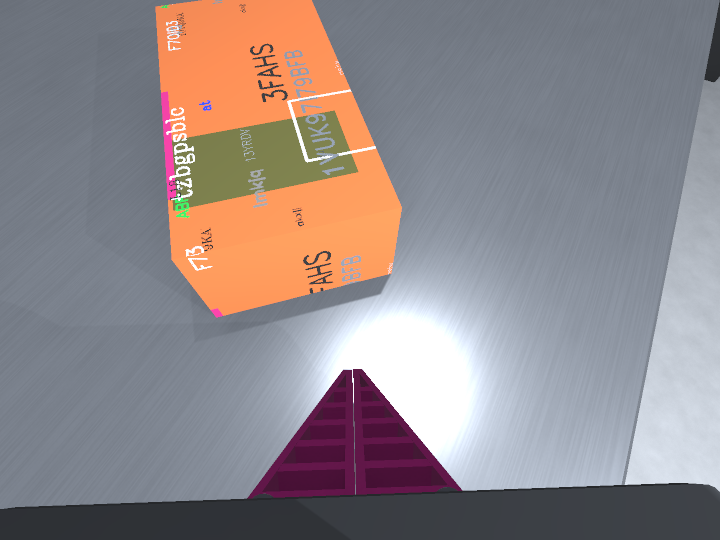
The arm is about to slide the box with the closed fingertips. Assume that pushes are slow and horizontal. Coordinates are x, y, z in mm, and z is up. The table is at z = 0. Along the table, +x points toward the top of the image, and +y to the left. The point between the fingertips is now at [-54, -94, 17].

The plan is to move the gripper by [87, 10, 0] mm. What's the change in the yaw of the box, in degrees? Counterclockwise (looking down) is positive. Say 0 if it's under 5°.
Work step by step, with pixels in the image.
The push goes from [353, 389] to [331, 192].
In the image, it goes mostly up.
The center of mass is at [266, 132]. Projected to the push's height, it's at [268, 141].
The push's line passes right of the center of mass.
Pushing up, right of the center of mass, turns it counterclockwise.
Answer: 9
